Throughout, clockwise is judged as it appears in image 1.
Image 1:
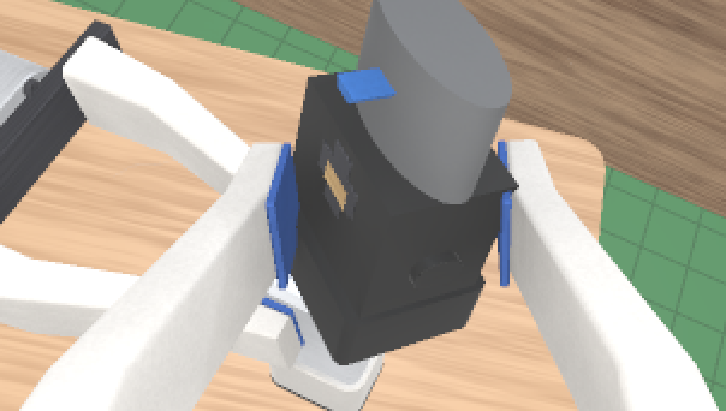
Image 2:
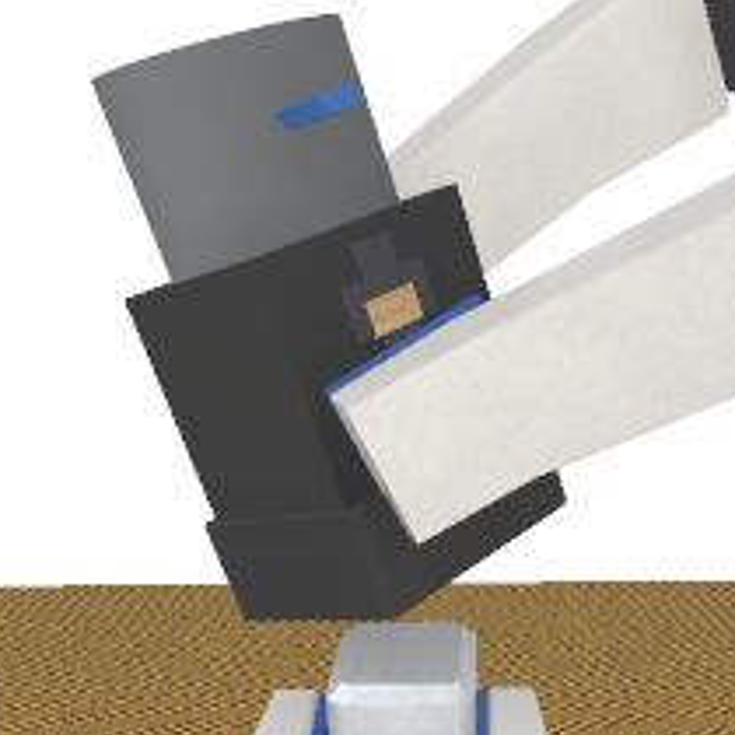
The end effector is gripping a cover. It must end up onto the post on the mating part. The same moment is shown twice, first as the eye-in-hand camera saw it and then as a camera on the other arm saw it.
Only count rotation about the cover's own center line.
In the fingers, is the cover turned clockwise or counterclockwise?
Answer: Counterclockwise
